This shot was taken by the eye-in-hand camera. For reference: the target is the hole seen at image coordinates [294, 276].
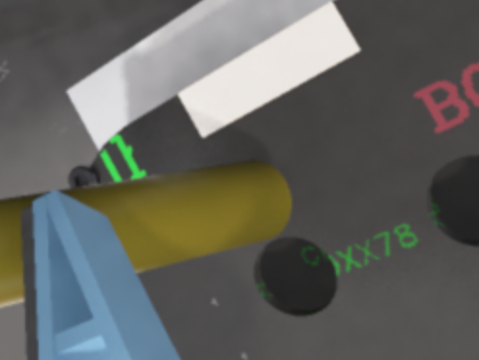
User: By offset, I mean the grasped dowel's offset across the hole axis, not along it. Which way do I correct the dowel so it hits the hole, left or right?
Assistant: right
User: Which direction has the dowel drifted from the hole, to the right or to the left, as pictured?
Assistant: It has drifted to the left.
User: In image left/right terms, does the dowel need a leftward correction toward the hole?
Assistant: No
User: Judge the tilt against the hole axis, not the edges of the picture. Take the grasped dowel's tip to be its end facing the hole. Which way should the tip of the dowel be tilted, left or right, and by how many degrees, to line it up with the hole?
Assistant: Left, 16 degrees
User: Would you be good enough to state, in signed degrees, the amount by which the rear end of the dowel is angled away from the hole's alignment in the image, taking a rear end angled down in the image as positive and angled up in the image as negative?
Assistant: -4°
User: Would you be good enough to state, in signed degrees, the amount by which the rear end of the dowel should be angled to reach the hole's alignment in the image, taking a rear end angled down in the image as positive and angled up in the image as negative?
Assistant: +4°
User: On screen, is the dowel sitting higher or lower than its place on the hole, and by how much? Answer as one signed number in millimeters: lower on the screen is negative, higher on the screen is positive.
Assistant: +16.1 mm
